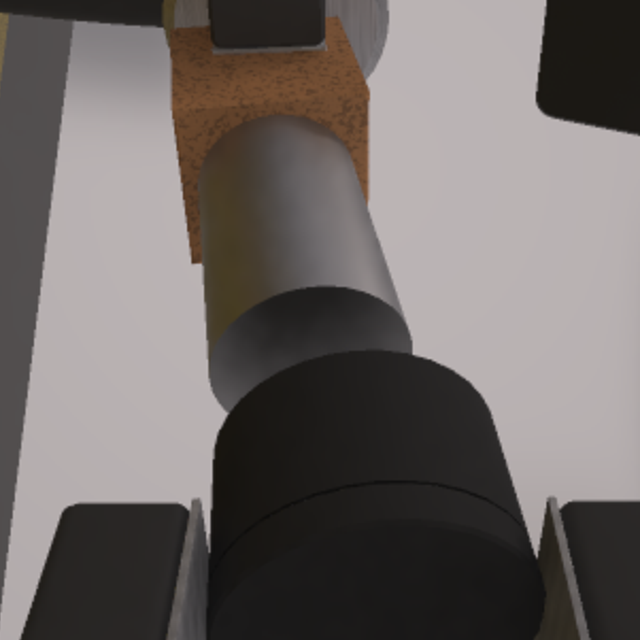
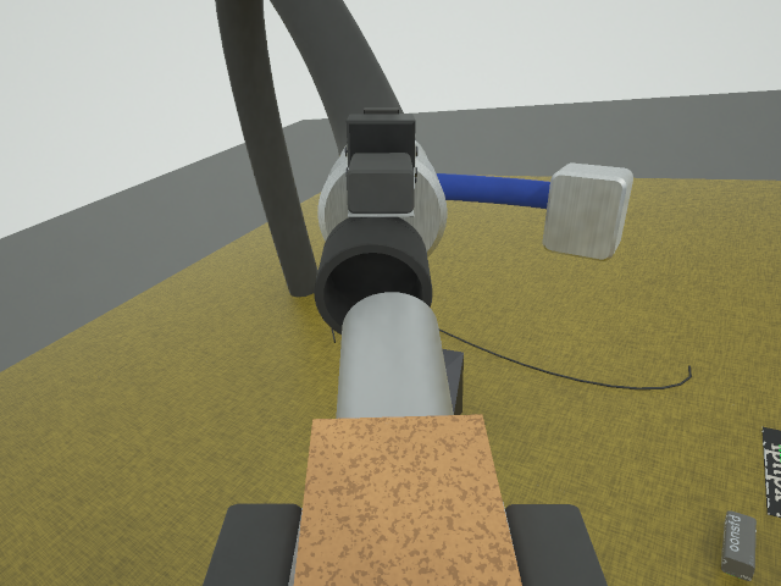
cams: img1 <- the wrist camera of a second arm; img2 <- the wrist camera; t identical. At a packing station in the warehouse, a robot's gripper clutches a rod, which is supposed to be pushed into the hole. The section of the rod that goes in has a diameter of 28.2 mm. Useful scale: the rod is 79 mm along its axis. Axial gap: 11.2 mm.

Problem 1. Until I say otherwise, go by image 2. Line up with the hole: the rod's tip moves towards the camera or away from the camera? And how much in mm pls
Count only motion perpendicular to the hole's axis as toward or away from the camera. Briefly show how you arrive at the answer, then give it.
Image 2: tip at [390, 330], hole at [373, 297]
Image 1: tip at [312, 365], hole at [355, 452]
Let g be the gap along the axis, d the offset away from image 2's camera, and s the offset to the right in image 2
s ≈ 5.2 mm
In image 2 it looks 9.8 mm out along the axis: 0.53 g + 0.84 d - 0.03 s = 9.8
In image 1 it looks 12.1 mm out along the axis: 0.77 g + 0.04 d + 0.64 s = 12.1
Solving: g = 11.1 mm, d = 4.8 mm
Answer: 4.8 mm towards
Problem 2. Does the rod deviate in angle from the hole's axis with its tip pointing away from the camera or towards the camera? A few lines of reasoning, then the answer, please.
Tip at [390, 330]
50 mm back along its center line: [398, 484]
If it were straight, that would be at [392, 473]
The difference has a component of 12.0 px away from the camera
At about 3.1 px/mm, that's 12.0 / 3.1 = 3.9 mm
Its tail end leans asin(3.9 / 50) = 4° that way, so its tip points towards the camera
Answer: towards
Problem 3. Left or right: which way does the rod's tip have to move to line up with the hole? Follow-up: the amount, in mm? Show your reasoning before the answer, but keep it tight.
Tip at [390, 330], hole at [373, 297]
Gap along the axis ≈ 11.2 mm
Pushed straight in, it lands at [389, 309]
Its miss has a component of 16.7 px right
Scale that way ≈ 3.22 px/mm
Offset = 16.7 / 3.22 = 5.2 mm
Answer: 5.2 mm left
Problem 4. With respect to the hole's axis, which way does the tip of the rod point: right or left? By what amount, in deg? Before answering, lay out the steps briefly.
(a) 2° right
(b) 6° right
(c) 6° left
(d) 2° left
Tip at [390, 330]
50 mm back along its center line: [398, 484]
If it were straight, that would be at [392, 473]
The difference has a component of 6.5 px right
At about 4.75 px/mm, that's 6.5 / 4.75 = 1.4 mm
Its tail end leans asin(1.4 / 50) = 2° that way, so its tip points left
Answer: d
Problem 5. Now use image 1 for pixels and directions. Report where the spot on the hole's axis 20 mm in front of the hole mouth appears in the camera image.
[341, 345]
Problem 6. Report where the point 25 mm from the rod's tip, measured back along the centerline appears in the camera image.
[290, 252]
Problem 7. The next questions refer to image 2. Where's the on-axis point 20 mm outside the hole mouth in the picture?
[371, 336]
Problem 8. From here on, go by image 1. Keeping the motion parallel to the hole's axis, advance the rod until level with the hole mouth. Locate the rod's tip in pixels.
[318, 428]
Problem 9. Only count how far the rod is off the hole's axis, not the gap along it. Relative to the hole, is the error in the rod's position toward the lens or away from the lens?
Toward the lens
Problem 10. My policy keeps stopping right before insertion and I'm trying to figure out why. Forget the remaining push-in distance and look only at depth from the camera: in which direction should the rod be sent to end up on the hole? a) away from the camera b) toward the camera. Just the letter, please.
a
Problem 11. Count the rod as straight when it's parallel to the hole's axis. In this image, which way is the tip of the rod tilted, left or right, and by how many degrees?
Right, 4 degrees
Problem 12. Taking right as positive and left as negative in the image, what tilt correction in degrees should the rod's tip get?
-4°
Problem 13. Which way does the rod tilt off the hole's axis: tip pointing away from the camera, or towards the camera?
away
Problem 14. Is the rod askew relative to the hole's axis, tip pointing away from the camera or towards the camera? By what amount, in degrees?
2° away
